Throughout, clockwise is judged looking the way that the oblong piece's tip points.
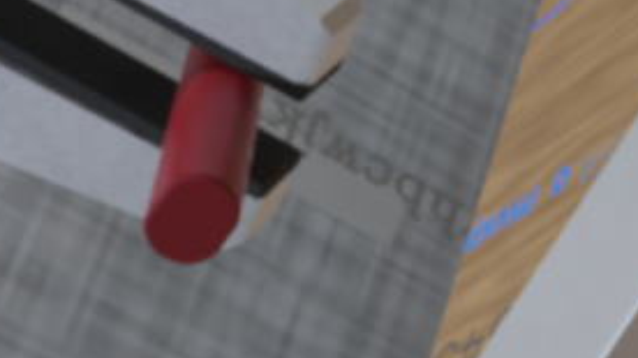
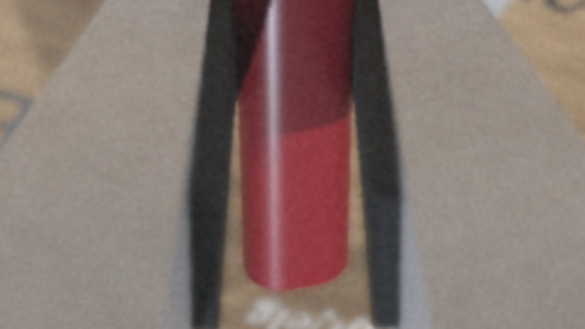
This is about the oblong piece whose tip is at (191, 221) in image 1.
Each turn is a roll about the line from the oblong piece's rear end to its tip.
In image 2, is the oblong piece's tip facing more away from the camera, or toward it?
away
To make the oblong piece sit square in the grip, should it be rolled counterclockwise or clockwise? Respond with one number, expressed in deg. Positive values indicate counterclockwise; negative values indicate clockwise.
-12
